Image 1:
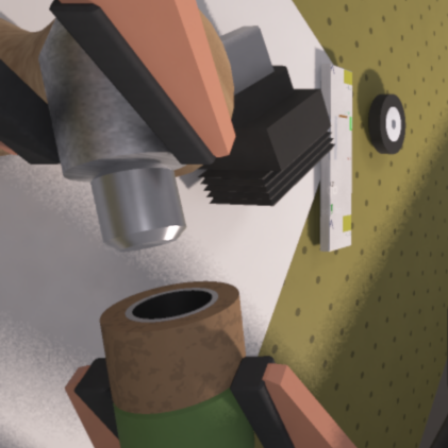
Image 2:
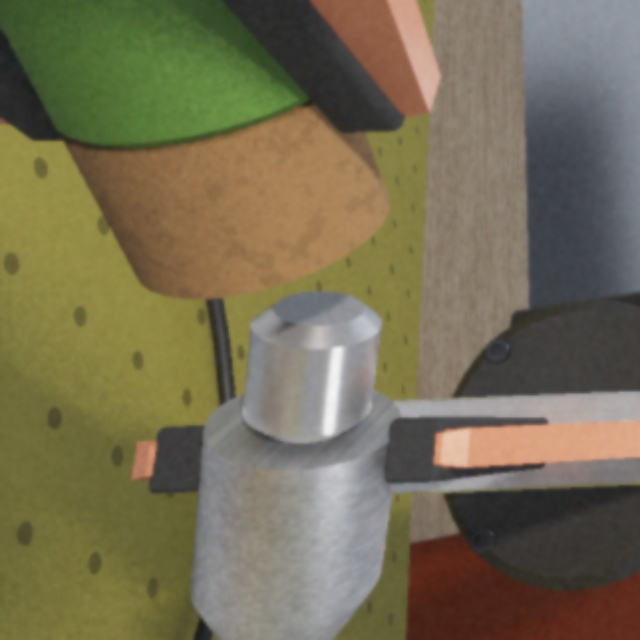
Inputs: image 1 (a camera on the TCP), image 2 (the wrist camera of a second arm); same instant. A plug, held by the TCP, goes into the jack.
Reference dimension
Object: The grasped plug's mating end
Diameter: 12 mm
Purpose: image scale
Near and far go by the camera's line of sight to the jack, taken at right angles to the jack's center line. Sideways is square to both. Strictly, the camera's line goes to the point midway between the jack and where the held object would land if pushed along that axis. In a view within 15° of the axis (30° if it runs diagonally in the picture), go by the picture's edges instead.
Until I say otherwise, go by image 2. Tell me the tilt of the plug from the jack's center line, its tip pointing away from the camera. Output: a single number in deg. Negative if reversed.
4
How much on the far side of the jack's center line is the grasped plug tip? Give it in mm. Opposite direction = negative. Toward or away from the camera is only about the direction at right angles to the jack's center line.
3.1
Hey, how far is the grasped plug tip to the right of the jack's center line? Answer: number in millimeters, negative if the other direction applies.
1.4
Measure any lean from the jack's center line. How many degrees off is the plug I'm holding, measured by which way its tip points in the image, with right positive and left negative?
22°
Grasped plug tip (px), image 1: [148, 245]
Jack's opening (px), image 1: [173, 303]
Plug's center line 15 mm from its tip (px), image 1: [130, 162]
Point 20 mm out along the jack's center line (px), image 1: [159, 198]
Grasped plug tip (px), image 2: [319, 308]
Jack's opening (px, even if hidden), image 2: [268, 230]
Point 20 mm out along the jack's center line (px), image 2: [334, 381]
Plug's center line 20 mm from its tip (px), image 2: [302, 469]
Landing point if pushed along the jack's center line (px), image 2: [279, 212]
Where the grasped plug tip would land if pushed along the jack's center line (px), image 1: [158, 311]
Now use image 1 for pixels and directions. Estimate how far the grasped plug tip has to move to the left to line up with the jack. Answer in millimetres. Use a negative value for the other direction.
-2.4
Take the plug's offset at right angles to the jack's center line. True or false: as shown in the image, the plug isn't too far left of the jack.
False
